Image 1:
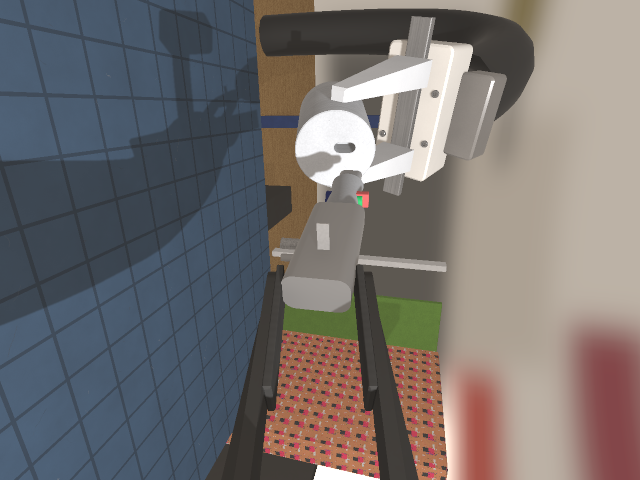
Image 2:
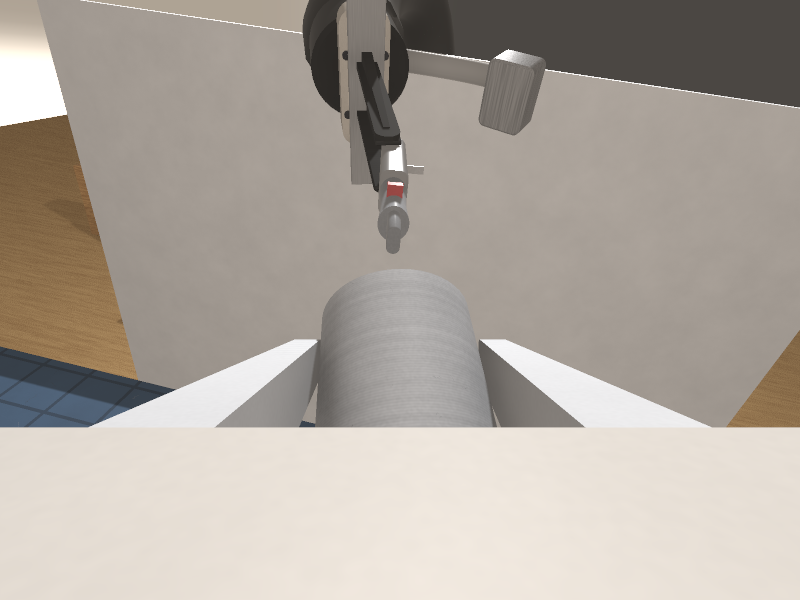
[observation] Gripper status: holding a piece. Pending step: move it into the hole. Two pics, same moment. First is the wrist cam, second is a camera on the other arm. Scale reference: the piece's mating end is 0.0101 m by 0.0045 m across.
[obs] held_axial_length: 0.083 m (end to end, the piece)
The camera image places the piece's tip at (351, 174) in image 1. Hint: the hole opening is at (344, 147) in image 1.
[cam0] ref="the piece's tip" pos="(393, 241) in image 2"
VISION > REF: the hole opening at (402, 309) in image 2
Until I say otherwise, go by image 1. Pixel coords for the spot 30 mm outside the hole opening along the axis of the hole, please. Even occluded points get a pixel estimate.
(348, 174)
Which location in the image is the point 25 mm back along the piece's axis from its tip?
(343, 198)
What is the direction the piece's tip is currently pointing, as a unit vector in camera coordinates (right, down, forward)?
[0.19, -0.54, 0.82]
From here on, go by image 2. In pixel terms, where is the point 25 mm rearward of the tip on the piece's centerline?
(393, 208)
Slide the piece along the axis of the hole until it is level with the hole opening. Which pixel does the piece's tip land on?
(400, 306)
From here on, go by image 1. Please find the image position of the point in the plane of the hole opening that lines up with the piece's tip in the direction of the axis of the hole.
(347, 149)
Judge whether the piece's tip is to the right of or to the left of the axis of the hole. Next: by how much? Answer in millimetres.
1 mm right
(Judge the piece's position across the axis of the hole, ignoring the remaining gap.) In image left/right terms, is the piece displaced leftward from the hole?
No
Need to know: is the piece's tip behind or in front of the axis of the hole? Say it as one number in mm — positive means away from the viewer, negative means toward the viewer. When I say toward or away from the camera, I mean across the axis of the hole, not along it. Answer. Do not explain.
1
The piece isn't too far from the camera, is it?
Yes, it is.
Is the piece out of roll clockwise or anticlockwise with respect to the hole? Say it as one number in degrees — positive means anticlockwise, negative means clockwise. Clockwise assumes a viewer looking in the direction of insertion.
3
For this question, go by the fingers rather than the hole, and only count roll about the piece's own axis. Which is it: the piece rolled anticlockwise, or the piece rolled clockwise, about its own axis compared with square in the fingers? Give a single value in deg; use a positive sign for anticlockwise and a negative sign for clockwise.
2
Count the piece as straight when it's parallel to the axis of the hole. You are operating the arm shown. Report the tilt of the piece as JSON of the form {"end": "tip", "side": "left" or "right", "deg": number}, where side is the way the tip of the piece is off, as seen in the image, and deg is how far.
{"end": "tip", "side": "right", "deg": 10}
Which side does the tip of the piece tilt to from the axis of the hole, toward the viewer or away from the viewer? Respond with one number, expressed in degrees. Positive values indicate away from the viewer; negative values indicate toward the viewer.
6
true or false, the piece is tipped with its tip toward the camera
false
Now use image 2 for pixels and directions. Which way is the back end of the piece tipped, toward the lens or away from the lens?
Away from the lens
